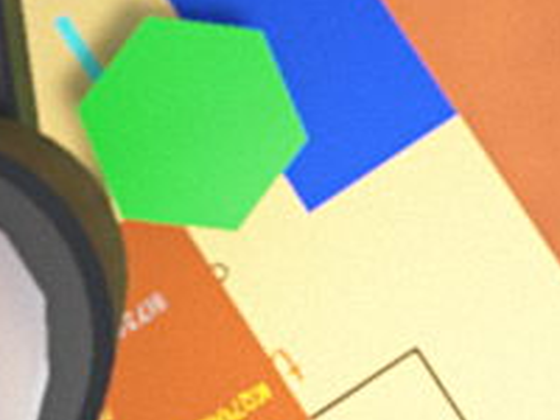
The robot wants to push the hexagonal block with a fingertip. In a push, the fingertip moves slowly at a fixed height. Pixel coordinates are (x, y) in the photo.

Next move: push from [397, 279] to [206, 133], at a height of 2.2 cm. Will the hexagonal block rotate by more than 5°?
No.
